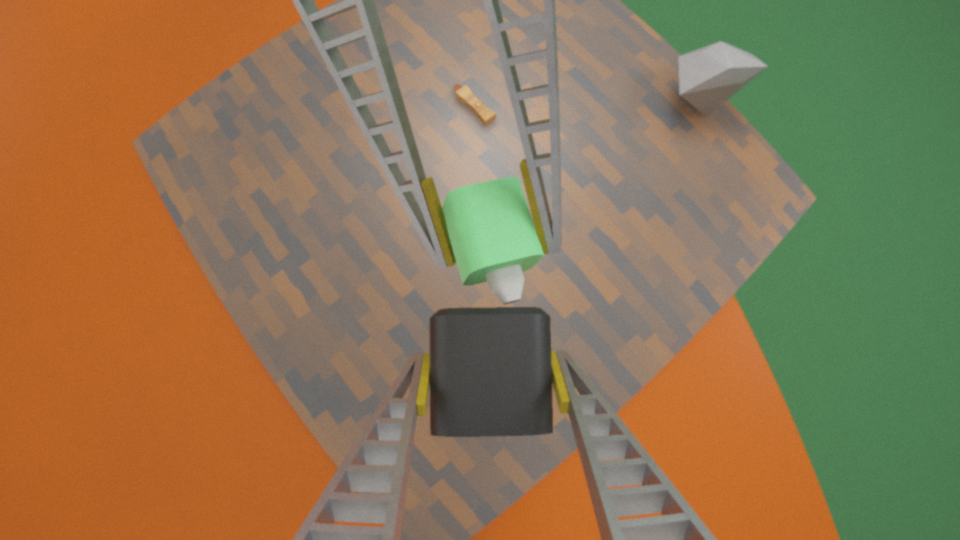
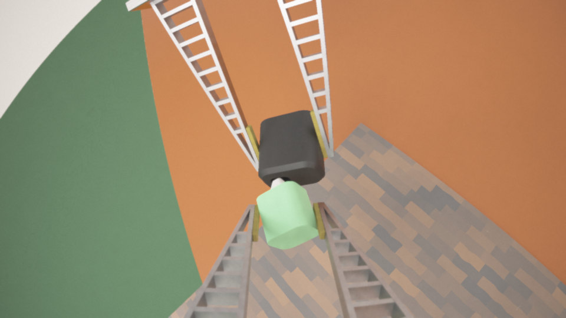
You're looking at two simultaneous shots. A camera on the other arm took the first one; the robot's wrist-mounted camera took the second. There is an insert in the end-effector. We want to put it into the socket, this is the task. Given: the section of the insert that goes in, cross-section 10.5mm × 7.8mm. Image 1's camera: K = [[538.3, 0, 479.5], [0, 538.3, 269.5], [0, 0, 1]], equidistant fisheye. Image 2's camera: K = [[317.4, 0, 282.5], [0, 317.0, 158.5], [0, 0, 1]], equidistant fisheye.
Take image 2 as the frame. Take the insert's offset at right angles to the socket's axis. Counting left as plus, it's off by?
1.9 mm

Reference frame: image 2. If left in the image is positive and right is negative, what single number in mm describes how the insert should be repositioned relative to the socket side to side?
-1.9 mm

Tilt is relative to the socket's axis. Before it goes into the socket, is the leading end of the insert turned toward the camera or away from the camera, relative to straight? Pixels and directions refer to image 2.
away

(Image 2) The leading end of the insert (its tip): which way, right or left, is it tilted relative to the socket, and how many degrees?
Left, 14°

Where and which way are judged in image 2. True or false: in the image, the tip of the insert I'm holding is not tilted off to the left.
False

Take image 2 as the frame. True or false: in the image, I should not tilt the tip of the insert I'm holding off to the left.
True

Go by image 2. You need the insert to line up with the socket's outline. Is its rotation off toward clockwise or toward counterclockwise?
It's off toward counterclockwise.

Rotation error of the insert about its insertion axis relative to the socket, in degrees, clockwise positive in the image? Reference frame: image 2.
-10

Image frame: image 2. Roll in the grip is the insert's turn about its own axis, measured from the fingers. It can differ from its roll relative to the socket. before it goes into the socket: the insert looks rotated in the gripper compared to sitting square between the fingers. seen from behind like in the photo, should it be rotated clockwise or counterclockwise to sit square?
clockwise

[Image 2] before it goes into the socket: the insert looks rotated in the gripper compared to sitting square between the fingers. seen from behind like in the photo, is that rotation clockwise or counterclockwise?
counterclockwise

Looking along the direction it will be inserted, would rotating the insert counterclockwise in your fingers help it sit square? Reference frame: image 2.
No

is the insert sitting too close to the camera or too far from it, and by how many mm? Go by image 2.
too close to the camera, 4.7 mm

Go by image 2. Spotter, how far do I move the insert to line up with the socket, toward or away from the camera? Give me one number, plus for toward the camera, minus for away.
-4.7 mm
